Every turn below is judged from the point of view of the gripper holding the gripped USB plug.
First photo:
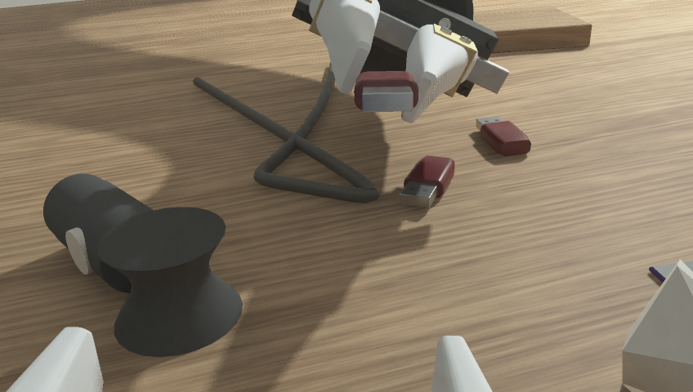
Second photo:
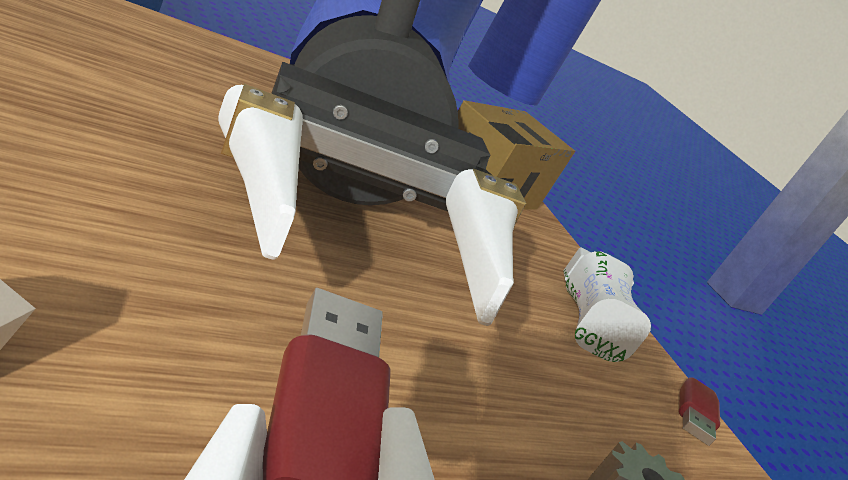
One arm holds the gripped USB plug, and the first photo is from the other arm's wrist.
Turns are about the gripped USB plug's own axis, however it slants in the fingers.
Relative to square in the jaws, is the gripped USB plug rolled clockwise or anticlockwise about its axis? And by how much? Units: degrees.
clockwise, 25.3°

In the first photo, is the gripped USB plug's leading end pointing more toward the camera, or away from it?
toward

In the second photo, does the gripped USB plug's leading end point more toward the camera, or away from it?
away
